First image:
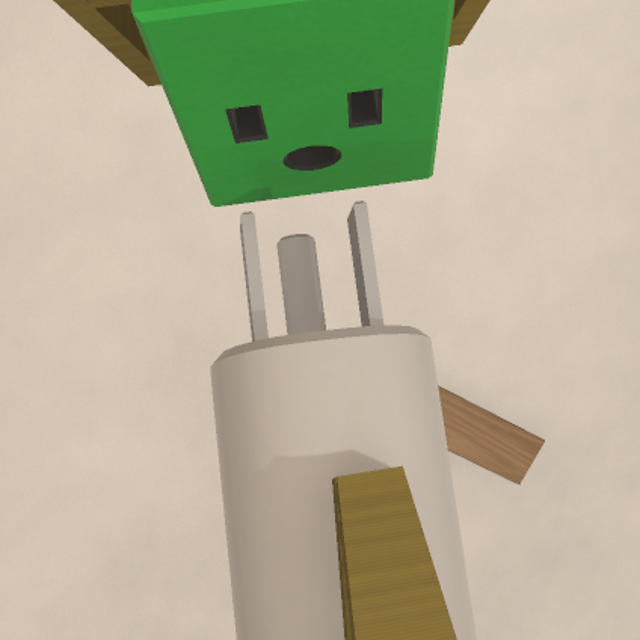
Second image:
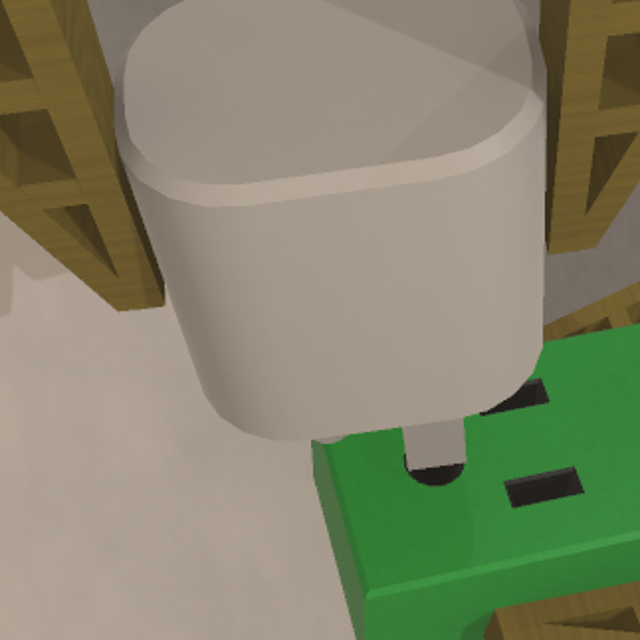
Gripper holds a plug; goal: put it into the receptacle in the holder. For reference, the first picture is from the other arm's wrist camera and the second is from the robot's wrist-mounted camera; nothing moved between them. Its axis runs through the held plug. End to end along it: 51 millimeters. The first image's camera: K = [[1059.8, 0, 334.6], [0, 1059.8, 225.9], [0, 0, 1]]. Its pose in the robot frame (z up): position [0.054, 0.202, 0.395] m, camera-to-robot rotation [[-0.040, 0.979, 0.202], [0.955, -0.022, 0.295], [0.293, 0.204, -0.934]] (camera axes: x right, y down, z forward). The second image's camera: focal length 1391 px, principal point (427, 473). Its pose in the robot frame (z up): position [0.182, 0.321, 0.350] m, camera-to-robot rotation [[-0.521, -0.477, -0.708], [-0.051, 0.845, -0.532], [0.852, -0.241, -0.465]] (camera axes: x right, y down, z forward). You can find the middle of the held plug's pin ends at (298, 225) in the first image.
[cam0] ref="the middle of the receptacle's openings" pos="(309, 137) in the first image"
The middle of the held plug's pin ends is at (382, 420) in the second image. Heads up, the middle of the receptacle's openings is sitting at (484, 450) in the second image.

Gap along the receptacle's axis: 6.1 mm
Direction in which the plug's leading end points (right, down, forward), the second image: [0.06, 0.51, 0.86]

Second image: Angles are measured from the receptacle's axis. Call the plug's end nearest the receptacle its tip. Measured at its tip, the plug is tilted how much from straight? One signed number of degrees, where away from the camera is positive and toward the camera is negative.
+2°
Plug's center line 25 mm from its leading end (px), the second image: (359, 275)
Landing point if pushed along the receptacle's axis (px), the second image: (382, 450)
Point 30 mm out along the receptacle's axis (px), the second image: (505, 278)

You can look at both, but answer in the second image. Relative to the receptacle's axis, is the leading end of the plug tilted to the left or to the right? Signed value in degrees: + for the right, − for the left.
5
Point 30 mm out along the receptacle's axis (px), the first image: (344, 402)
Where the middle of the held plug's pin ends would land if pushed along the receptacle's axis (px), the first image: (292, 179)

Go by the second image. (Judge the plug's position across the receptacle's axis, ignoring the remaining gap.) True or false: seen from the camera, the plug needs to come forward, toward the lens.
False

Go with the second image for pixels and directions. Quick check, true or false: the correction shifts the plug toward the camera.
False

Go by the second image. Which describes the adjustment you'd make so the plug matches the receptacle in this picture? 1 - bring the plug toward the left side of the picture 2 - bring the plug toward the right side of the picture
2

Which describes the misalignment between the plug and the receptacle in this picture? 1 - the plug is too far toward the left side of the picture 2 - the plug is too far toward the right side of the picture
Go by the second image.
1
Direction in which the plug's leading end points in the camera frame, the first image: [-0.13, -0.96, 0.25]

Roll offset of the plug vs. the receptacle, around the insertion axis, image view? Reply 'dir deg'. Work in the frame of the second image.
cw 8

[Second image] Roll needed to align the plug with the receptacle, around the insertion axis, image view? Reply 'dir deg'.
ccw 8
